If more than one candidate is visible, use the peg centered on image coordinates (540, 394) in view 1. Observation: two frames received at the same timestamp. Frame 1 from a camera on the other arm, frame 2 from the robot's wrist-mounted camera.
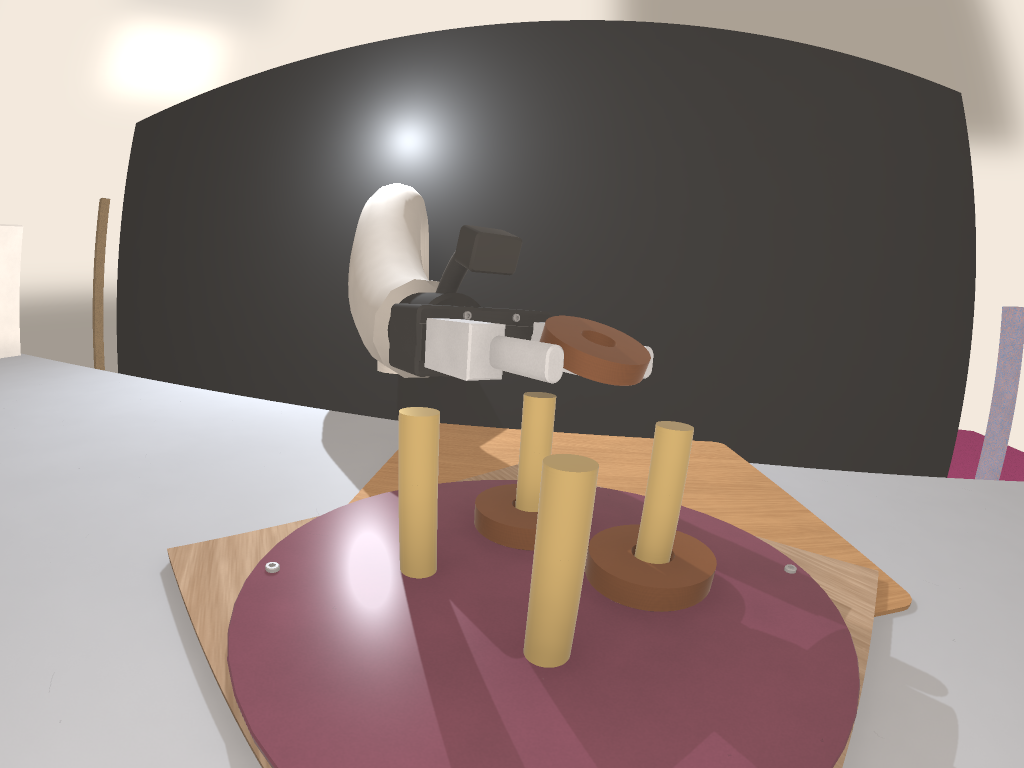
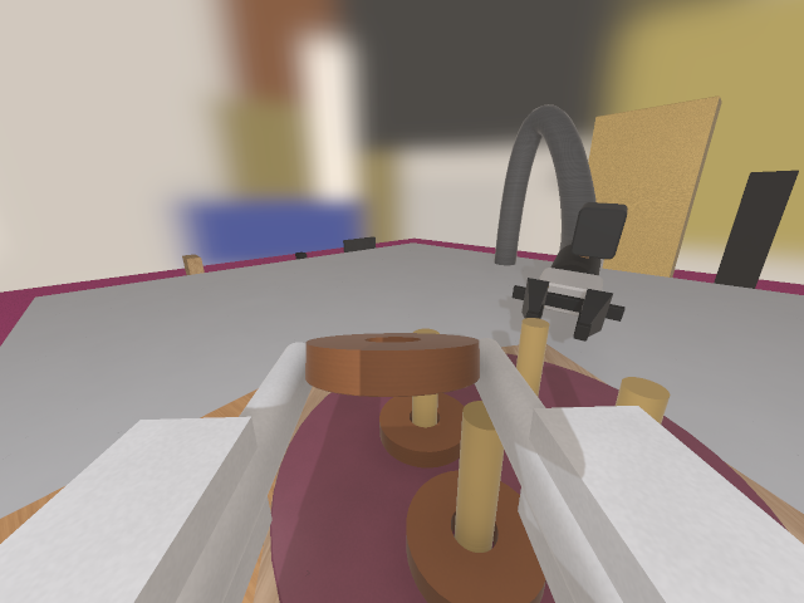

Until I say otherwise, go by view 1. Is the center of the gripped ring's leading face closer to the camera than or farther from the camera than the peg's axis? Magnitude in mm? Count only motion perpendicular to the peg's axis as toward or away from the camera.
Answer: 19 mm farther

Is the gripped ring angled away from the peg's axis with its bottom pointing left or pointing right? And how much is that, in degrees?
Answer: 13.0 degrees left

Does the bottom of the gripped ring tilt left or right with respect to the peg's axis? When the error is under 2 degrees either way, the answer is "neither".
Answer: left

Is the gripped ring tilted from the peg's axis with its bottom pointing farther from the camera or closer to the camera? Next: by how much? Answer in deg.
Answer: 15.6 degrees farther

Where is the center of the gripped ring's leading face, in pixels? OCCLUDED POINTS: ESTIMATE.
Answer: [591, 358]

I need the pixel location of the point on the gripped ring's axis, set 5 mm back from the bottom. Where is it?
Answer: [595, 348]

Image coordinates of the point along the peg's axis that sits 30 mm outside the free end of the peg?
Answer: [545, 322]

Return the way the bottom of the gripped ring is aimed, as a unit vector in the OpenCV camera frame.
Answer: [-0.25, 0.86, 0.44]

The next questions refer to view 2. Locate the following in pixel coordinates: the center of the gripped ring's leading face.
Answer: [393, 373]

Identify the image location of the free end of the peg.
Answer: [484, 414]

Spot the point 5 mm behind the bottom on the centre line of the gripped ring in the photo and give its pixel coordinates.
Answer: [393, 356]

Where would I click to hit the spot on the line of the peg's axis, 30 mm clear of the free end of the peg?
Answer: [493, 325]

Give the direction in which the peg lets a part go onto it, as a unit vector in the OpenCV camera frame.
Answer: [0.01, 0.95, 0.32]

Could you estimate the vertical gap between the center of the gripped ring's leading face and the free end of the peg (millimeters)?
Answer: 15

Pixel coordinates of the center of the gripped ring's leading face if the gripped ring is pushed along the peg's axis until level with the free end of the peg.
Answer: [394, 416]

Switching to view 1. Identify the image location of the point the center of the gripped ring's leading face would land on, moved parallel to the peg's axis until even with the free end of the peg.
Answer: [588, 391]

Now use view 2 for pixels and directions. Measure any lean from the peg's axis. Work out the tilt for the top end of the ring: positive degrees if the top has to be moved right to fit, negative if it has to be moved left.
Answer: +2.7°

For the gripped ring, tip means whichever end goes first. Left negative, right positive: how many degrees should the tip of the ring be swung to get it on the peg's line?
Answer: -2.7°
